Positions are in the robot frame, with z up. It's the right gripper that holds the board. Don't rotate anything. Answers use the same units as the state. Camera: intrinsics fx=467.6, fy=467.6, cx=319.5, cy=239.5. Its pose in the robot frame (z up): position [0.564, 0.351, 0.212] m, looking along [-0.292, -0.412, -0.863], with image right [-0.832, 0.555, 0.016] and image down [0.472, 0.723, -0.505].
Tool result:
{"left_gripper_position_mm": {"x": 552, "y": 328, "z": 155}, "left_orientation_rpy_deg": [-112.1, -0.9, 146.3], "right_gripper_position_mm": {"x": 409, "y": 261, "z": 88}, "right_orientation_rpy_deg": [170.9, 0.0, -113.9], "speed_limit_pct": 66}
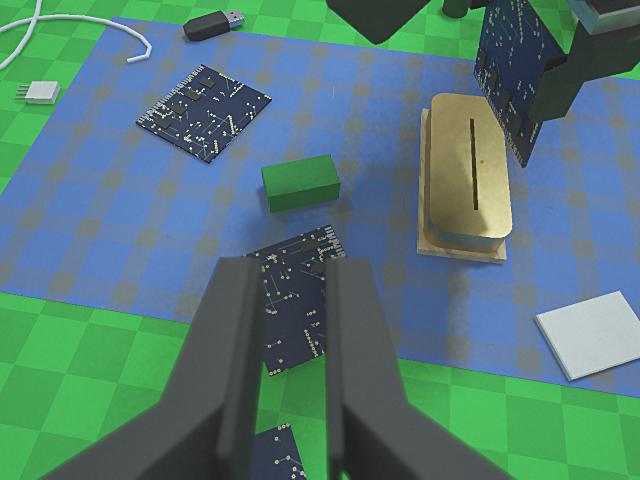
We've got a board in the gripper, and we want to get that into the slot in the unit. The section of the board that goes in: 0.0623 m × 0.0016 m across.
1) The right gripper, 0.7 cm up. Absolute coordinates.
{"x": 409, "y": 261, "z": 95}
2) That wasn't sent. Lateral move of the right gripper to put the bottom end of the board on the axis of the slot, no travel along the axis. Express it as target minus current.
{"x": 0, "y": -2, "z": 0}
